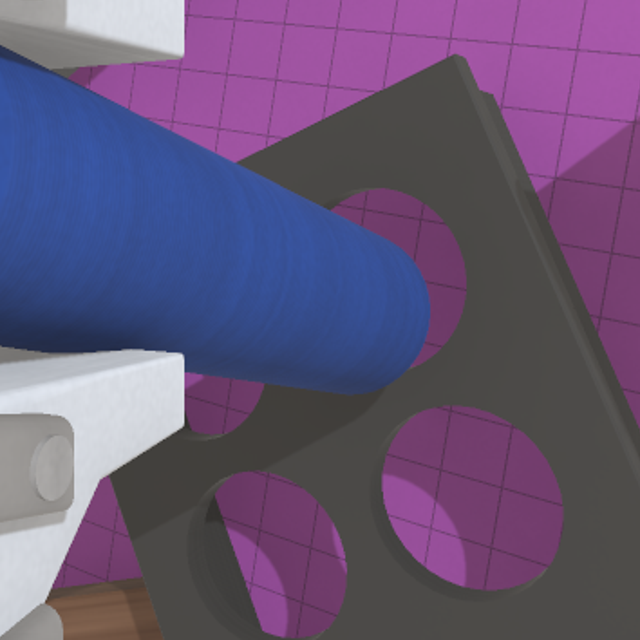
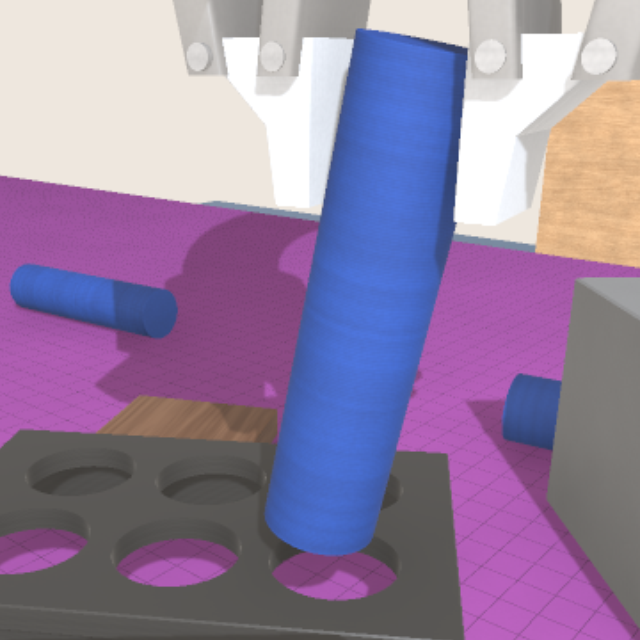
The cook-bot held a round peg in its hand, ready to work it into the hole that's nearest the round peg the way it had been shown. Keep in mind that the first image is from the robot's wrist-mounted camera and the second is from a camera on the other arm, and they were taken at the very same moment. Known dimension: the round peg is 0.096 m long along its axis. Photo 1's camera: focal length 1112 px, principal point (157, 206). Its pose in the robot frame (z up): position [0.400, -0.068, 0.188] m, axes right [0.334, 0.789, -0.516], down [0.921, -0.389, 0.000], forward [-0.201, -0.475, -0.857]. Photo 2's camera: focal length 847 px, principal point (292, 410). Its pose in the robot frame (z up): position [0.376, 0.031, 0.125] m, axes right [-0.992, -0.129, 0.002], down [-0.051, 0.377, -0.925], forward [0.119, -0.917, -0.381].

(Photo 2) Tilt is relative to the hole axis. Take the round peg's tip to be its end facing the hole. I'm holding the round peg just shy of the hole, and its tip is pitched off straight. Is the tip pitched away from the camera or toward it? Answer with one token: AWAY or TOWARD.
AWAY

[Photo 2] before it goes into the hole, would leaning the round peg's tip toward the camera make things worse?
no

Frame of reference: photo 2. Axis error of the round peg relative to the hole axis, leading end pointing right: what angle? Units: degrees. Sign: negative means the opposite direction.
-10

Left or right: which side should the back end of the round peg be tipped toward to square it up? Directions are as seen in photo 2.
Left

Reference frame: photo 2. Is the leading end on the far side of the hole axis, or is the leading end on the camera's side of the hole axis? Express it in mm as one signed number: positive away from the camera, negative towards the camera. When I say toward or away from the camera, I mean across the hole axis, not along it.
2.2

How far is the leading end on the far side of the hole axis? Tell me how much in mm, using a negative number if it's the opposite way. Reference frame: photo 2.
2.2
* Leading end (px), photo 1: (350, 312)
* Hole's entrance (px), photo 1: (373, 280)
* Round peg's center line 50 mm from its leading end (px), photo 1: (185, 260)
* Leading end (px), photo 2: (319, 520)
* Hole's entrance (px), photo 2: (334, 561)
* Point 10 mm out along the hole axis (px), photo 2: (335, 521)
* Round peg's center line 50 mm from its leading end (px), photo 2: (368, 306)
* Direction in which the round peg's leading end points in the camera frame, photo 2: [-0.17, 0.87, 0.46]
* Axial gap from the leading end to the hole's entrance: 8.8 mm
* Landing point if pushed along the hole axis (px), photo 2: (318, 555)
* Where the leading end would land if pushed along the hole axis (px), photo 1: (371, 307)

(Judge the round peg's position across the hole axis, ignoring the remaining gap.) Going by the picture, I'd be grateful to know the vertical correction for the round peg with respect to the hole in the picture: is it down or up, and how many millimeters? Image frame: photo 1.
Up, 3.9 mm

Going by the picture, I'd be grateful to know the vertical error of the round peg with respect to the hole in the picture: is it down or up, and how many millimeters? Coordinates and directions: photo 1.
Down, 3.9 mm
